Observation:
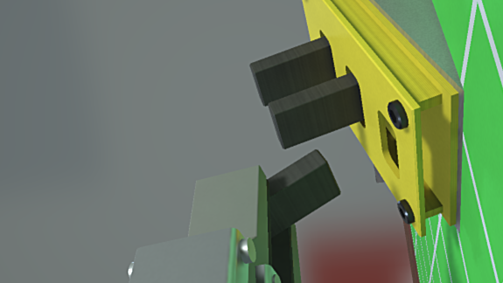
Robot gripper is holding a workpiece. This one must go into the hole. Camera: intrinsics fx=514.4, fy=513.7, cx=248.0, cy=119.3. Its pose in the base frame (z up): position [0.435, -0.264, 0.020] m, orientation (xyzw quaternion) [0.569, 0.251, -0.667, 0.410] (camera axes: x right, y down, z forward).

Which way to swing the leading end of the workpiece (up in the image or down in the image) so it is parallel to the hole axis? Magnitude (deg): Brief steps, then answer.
Leading end at (329, 171)
10 mm back along its center line: (298, 191)
If it were straight, that would be at (294, 184)
The difference has a component of 7.6 px down in the image
At about 3.81 px/mm, that's 7.6 / 3.81 = 2.0 mm
Its tail end leans asin(2.0 / 10) = 12° that way, so its leading end points up in the image
So: 12° down

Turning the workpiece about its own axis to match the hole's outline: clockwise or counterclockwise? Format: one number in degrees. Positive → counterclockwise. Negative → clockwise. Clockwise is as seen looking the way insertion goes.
1

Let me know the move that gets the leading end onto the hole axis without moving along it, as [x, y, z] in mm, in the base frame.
[-0.3, 1.6, 0.0]

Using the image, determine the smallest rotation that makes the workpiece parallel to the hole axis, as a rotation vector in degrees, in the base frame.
[-5, -10, 2]

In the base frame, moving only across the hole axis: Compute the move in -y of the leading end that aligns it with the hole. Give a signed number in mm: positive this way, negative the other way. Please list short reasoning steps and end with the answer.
Move down in the image ≈ -1.0 mm, along [0.85, -0.47, -0.24]
Move away from the camera ≈ -1.2 mm, along [-0.43, -0.88, 0.21]
y: -1.0 × -0.47 + -1.2 × -0.88 = 1.5 mm
So: -1.5

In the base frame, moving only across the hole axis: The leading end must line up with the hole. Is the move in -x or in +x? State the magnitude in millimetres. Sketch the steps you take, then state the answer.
Move down in the image ≈ -1.0 mm, along [0.85, -0.47, -0.24]
Move away from the camera ≈ -1.2 mm, along [-0.43, -0.88, 0.21]
x: -1.0 × 0.85 + -1.2 × -0.43 = -0.3 mm
So: 0.3 mm -x

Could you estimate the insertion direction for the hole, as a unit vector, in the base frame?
[-0.31, -0.07, -0.95]

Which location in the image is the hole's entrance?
(388, 145)

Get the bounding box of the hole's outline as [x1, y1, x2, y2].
[376, 106, 400, 183]

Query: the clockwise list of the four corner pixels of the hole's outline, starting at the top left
(376, 106), (395, 131), (400, 183), (382, 156)

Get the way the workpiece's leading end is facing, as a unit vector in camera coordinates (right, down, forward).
[0.85, -0.53, 0.04]

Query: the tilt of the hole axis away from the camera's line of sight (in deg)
76

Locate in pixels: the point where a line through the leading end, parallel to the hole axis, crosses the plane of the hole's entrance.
(389, 149)
